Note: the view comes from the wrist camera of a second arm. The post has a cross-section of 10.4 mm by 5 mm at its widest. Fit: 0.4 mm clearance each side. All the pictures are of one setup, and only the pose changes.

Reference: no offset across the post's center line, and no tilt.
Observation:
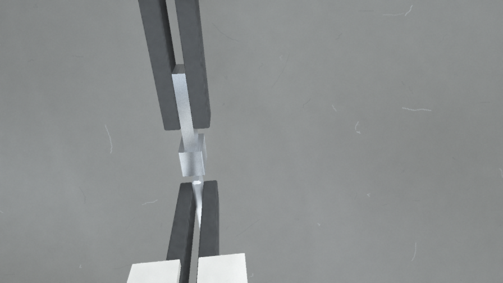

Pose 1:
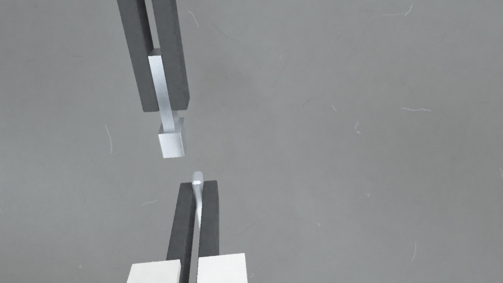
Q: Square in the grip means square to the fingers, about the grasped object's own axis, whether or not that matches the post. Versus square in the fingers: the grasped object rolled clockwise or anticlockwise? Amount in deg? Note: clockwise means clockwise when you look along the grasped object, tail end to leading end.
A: 0 degrees
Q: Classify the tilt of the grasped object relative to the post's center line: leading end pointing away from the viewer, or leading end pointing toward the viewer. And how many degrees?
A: Toward, 1 degree
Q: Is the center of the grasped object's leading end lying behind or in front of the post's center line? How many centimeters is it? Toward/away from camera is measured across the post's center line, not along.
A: Behind, 1.2 cm
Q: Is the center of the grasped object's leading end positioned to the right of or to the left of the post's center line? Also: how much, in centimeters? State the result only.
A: Left, 0.8 cm
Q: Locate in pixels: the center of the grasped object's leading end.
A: (176, 148)
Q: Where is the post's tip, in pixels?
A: (196, 176)
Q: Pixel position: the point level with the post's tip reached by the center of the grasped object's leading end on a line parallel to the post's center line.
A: (179, 165)

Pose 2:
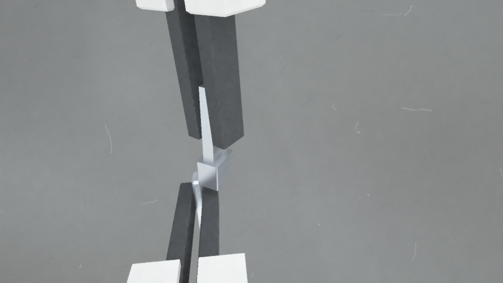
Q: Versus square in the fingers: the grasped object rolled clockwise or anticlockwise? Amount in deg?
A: Anticlockwise, 13 degrees
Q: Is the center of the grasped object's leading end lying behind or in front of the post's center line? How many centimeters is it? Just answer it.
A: In front, 0.7 cm
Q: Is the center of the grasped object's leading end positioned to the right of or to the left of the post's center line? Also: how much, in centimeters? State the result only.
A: Right, 1.0 cm
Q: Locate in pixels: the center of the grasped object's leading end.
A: (216, 178)
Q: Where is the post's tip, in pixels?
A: (196, 176)
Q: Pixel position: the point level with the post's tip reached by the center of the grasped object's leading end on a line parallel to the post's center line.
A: (216, 181)

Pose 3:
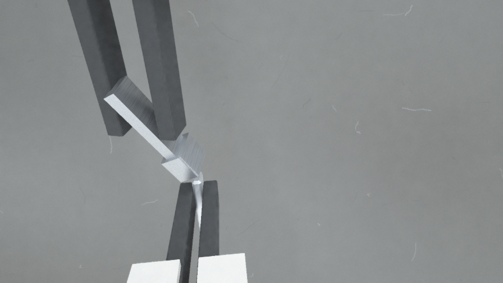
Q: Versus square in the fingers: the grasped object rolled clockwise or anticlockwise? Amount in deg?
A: Anticlockwise, 3 degrees
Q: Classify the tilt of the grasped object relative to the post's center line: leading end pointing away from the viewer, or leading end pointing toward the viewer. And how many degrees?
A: Away, 1 degree
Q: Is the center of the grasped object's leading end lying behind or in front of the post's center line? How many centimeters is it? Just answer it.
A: In front, 0.6 cm
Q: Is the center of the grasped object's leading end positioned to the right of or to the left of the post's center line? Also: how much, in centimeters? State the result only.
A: Left, 0.1 cm
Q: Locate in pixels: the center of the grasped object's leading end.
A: (193, 166)
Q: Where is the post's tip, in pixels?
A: (196, 176)
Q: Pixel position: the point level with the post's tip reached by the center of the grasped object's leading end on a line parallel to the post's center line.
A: (196, 183)

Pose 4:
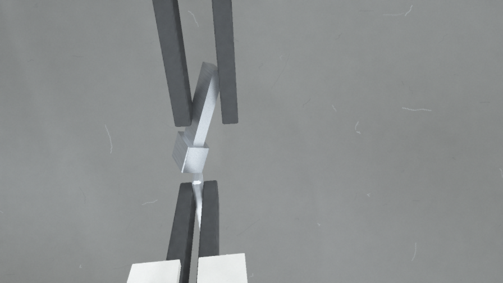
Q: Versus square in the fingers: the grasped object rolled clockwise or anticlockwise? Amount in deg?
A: Anticlockwise, 27 degrees
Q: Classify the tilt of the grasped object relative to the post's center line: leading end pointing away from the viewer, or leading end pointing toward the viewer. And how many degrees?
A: Toward, 4 degrees
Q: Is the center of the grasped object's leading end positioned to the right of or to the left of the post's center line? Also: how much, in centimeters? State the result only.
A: Left, 0.4 cm
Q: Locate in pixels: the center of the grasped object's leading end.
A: (186, 164)
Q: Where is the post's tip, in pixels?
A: (196, 176)
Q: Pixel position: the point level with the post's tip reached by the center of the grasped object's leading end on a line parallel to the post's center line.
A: (188, 176)
